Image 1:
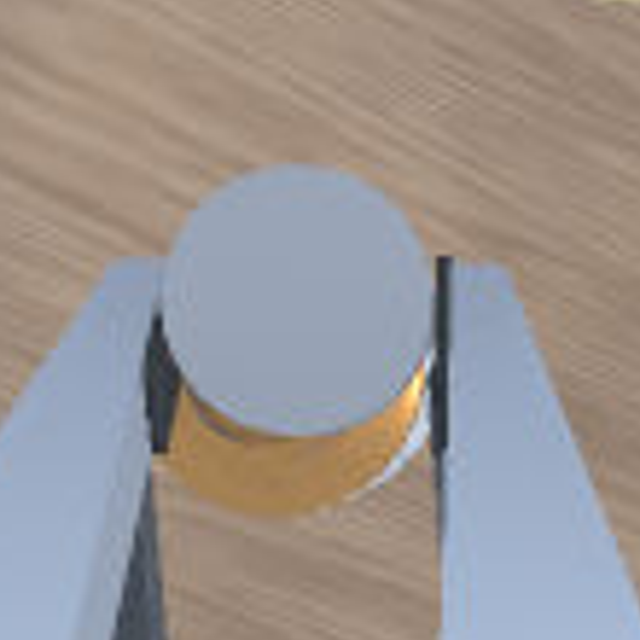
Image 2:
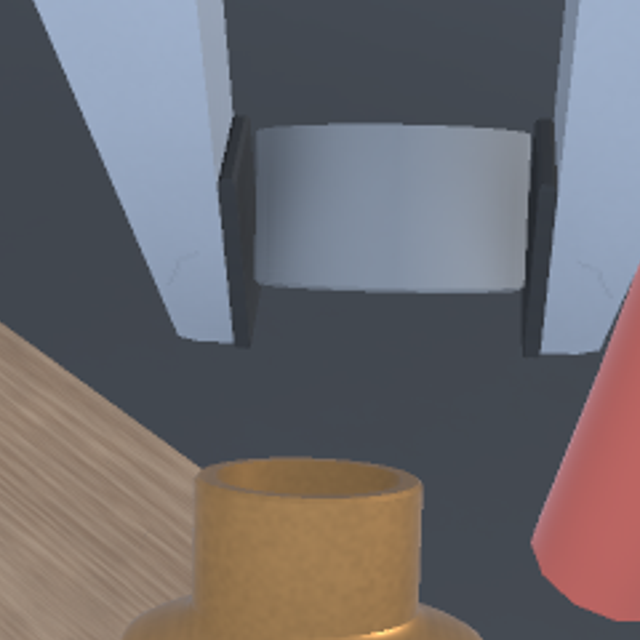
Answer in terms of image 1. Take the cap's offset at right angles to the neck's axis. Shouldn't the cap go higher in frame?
No
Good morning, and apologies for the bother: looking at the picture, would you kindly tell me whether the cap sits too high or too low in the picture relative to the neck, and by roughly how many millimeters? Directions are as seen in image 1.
Too high, by 4.6 mm
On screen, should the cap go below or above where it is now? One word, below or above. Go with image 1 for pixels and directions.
below
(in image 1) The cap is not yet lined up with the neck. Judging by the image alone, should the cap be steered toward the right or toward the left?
Toward the left
